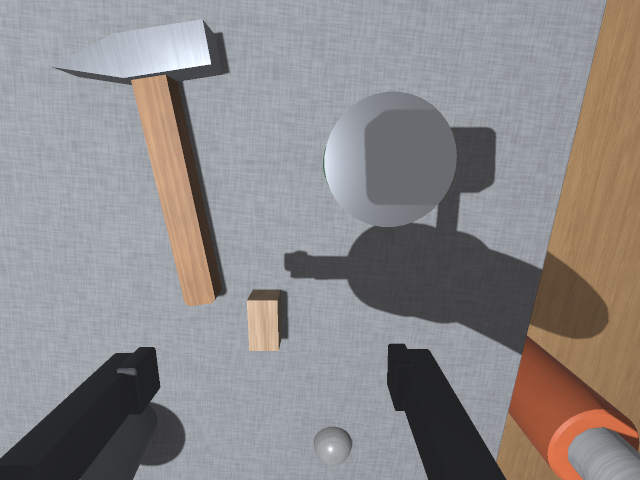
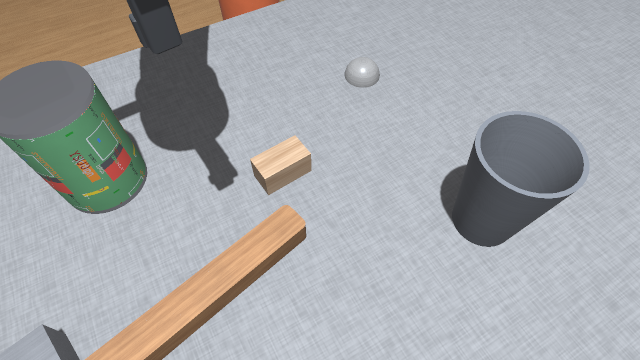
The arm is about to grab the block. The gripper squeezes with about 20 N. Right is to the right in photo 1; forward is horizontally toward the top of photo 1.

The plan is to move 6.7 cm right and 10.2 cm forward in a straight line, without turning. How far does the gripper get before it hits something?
All the way
